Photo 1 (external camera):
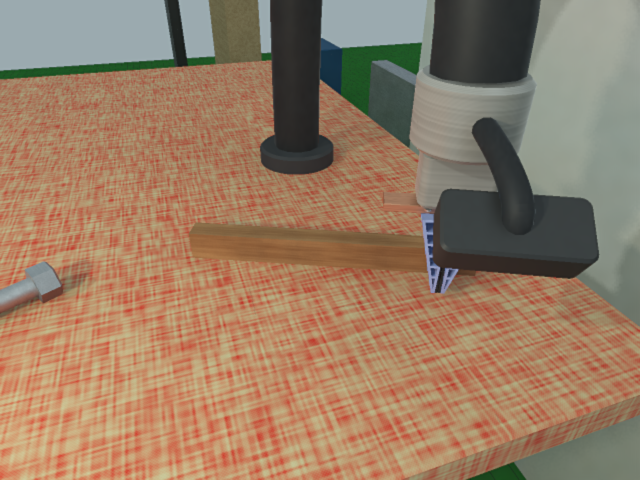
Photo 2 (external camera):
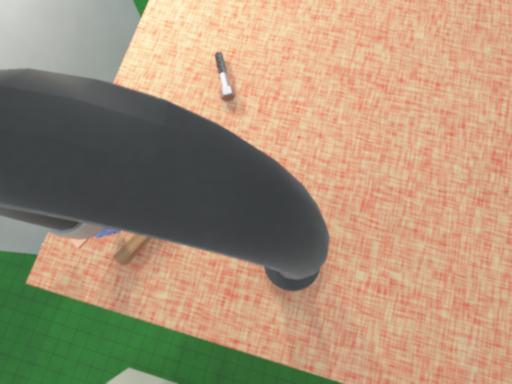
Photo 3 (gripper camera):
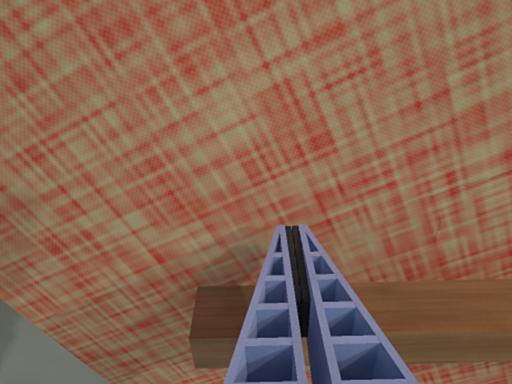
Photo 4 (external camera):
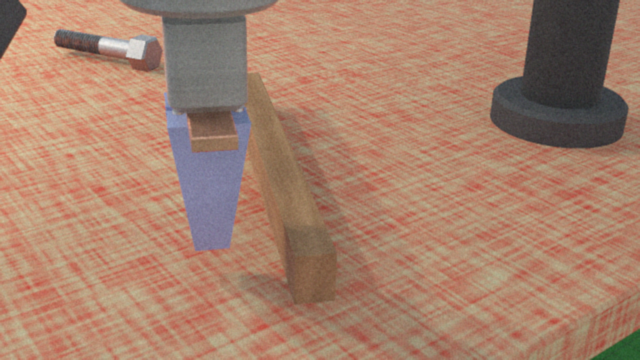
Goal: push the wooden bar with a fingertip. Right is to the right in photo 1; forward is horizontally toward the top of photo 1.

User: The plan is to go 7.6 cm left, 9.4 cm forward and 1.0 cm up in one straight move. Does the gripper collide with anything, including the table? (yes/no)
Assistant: yes
